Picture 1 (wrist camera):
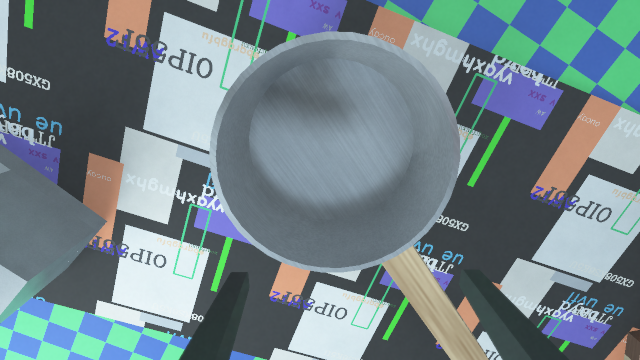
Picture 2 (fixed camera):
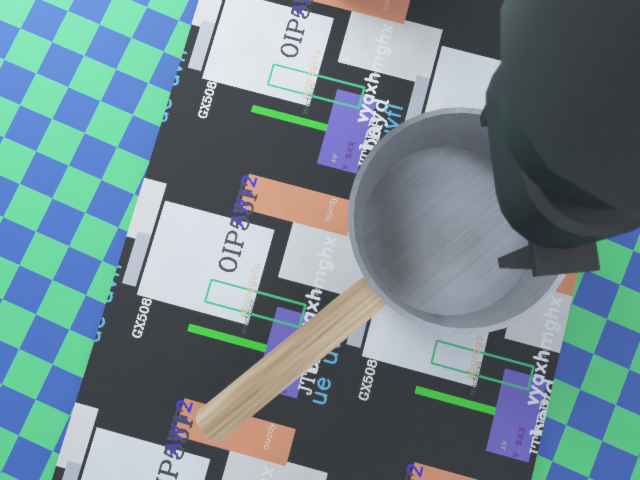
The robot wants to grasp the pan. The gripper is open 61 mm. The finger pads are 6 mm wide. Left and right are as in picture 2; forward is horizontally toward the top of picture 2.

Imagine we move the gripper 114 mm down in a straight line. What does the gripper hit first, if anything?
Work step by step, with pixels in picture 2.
Path of the gripper's tip: (495, 191) to (448, 226)
Height above the table: 144 mm to 30 mm
Nothing is in the way.
Answer: Nothing
